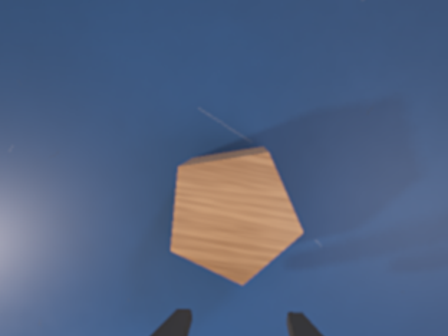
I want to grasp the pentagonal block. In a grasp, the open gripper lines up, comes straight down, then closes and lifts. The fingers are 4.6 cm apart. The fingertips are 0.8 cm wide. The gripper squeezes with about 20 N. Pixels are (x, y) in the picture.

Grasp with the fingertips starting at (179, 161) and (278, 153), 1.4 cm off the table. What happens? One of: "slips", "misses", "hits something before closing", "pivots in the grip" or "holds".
holds
